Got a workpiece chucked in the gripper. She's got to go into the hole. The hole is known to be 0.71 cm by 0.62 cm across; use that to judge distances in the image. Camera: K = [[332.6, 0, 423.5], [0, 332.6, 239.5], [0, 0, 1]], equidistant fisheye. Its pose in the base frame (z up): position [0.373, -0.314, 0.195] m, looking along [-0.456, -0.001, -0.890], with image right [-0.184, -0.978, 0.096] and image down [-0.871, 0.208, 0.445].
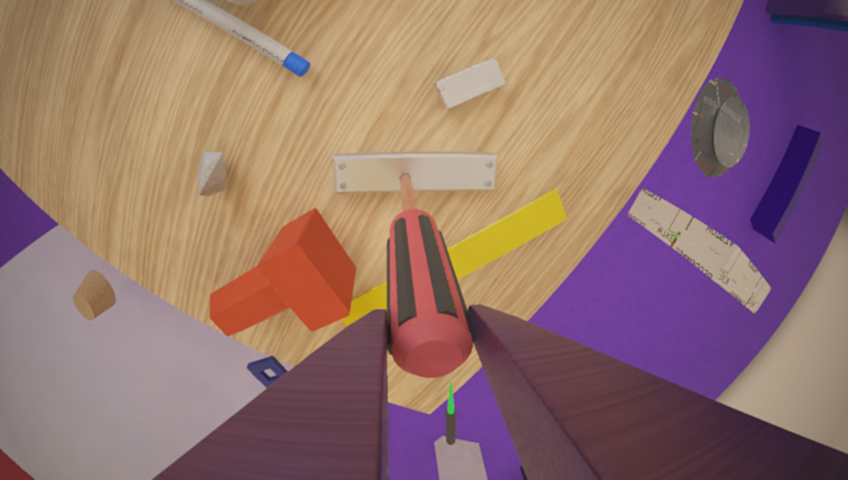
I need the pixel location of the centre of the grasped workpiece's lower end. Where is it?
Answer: (405, 179)
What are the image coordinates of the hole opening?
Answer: (405, 178)
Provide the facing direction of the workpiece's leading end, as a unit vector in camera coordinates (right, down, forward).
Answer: [-0.09, -0.45, 0.89]
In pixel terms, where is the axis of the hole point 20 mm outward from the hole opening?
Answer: (406, 188)
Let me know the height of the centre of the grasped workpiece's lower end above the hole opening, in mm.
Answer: 2 mm
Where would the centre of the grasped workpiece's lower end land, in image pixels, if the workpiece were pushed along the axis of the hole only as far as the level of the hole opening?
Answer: (405, 178)
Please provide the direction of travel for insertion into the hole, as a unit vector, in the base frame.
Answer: [0.00, 0.00, -1.00]
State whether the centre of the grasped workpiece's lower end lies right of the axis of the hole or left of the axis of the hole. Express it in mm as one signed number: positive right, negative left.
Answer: 0
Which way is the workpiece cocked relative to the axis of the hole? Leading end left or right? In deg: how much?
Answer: 0 degrees
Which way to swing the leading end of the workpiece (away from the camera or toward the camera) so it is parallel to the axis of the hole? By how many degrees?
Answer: 0 degrees
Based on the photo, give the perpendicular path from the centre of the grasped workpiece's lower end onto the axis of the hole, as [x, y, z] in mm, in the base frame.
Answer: [0.0, 0.0, 0.0]
